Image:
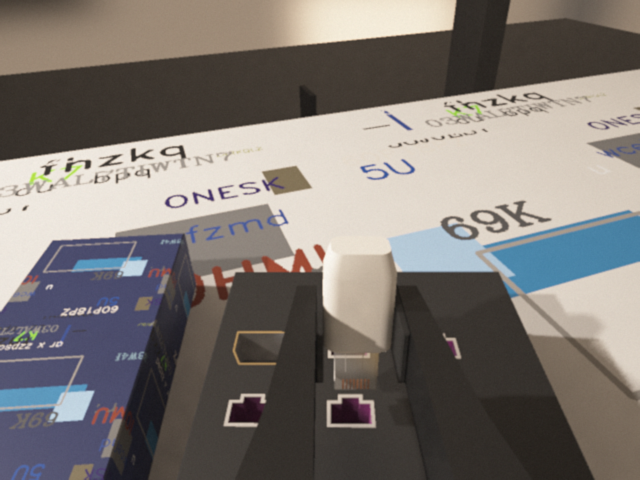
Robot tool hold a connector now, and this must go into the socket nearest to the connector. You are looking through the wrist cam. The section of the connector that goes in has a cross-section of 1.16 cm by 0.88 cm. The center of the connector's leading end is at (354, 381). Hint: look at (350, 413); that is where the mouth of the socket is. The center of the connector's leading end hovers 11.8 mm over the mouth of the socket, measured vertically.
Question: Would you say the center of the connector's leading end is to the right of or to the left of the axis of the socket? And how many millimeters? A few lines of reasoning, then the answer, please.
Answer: Tip at (354, 381), socket at (350, 413)
Gap along the axis ≈ 11.8 mm
Pushed straight in, it lands at (353, 407)
Its miss has a component of 3.0 px to the right
Scale that way ≈ 3.38 px/mm
Offset = 3.0 / 3.38 = 0.9 mm
=> Right, 0.9 mm

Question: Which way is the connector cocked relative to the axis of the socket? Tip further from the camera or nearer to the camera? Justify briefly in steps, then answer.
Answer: If it were straight, the connector would be seen about 39° from end-on
It's seen about 48° from end-on
Its top leans 48 - 39 = 9° further from the camera, so its tip points nearer to the camera
=> Nearer

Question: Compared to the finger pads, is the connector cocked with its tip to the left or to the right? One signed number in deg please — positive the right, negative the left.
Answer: 0

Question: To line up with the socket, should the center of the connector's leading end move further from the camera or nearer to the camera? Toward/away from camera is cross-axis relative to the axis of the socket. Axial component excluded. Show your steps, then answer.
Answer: Tip at (354, 381), socket at (350, 413)
Gap along the axis ≈ 11.8 mm
Pushed straight in, it lands at (353, 407)
Its miss has a component of 6.5 px further from the camera
Scale that way ≈ 2.91 px/mm
Offset = 6.5 / 2.91 = 2.2 mm
=> Nearer
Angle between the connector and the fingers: 90°
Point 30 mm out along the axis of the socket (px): (352, 342)
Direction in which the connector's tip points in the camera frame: [0.00, 0.90, 0.44]
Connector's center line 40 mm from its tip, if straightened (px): (357, 271)
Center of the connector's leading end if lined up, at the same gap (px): (351, 388)
